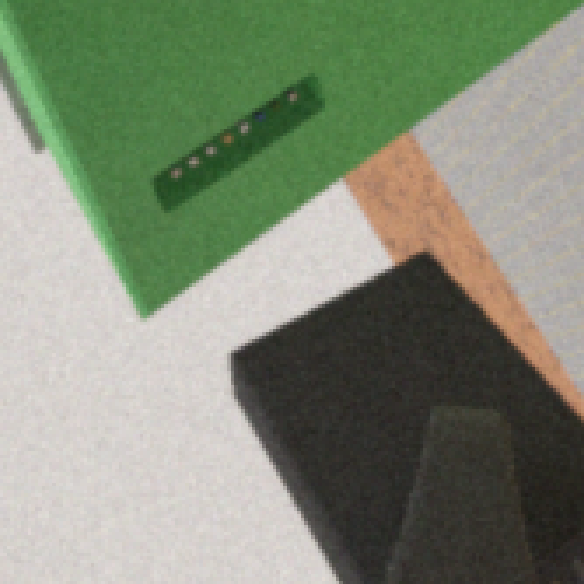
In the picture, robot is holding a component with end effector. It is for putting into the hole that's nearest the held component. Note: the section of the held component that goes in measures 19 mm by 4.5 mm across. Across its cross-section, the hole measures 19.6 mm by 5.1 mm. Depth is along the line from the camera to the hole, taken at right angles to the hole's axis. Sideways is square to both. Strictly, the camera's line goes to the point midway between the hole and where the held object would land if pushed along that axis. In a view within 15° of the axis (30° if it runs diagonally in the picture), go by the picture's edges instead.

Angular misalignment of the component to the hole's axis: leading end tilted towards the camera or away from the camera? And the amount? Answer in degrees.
1° away

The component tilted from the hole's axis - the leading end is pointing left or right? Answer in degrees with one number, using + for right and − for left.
1

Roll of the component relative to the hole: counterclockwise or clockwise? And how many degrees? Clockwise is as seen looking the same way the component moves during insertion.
13° clockwise

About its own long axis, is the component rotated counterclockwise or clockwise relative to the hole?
Clockwise
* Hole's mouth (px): [242, 141]
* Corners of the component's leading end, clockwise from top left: [226, 350], [426, 245], [429, 287], [231, 396]
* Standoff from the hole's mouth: 2.48 cm
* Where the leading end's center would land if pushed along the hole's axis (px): [213, 161]
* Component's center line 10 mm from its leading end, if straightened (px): [398, 401]
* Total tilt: 2°
